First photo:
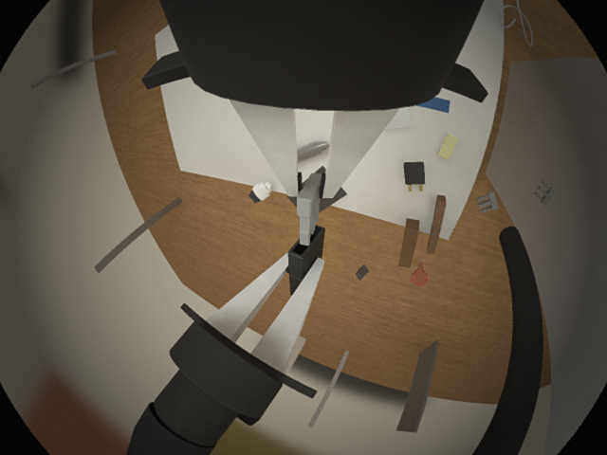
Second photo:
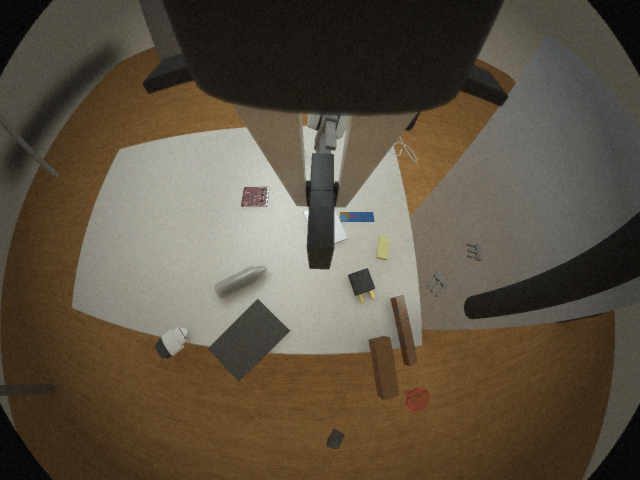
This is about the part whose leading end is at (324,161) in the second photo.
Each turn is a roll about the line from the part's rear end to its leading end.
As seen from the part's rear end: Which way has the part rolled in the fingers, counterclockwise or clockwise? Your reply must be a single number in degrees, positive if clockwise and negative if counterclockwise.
13
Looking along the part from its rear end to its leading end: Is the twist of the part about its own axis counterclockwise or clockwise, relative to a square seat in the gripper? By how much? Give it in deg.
13° clockwise
